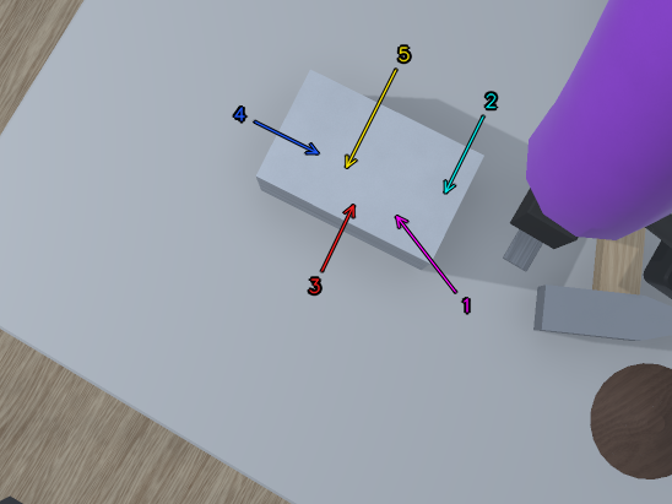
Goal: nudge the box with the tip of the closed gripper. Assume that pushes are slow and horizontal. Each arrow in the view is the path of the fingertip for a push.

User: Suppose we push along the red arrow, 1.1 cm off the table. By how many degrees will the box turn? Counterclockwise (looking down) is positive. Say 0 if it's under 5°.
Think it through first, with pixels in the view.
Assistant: The push goes from (322, 270) to (353, 205).
In the view, it goes mostly up.
The center of mass is at (367, 173). Projected to the push's height, it's at (366, 178).
The push's line passes through the center of mass.
Pushing up, through the center of mass, slides it with almost no turn.
Answer: 0
